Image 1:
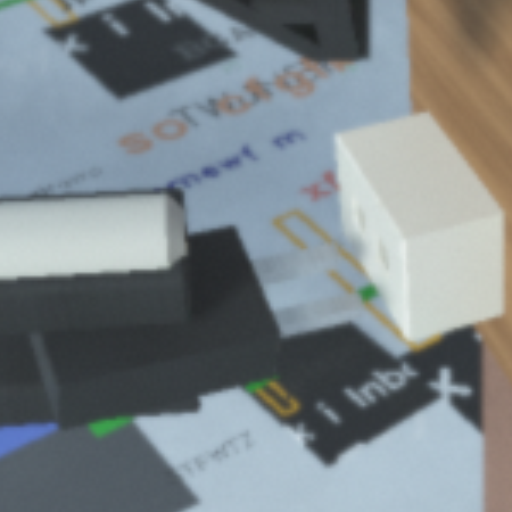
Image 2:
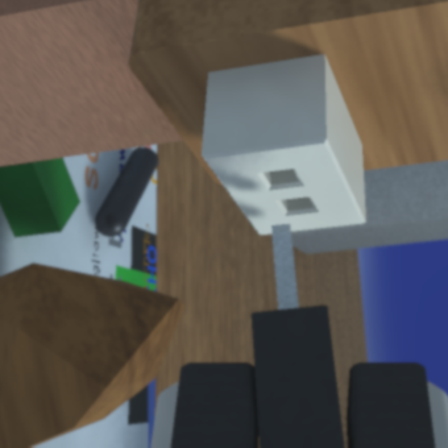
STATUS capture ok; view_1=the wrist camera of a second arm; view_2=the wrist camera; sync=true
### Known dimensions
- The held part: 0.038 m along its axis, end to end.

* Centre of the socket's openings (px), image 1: [369, 236]
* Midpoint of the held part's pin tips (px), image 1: [348, 279]
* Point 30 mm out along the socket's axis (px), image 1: [134, 299]
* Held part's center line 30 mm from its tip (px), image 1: [106, 334]
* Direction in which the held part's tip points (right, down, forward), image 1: [0.90, -0.21, 0.37]
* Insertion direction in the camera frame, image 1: [0.92, -0.26, 0.29]
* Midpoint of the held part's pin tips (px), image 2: [281, 240]
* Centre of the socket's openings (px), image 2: [289, 193]
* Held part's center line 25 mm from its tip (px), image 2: [300, 442]
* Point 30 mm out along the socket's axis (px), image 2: [286, 438]
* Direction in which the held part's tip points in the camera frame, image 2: [-0.10, -0.81, 0.58]
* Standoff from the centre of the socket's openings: 4.5 mm
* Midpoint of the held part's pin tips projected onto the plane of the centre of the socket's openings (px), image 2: [282, 209]
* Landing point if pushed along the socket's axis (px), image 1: [383, 270]

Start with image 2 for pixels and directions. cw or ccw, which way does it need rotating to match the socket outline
ccw

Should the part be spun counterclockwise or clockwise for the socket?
Counterclockwise

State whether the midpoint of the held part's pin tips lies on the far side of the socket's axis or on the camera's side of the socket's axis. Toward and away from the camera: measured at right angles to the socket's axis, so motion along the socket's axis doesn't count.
Far side

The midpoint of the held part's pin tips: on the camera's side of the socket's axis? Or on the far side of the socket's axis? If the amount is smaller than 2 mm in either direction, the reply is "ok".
Far side

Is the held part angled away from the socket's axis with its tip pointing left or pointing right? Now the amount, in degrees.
Left, 6 degrees

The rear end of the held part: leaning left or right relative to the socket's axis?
Right
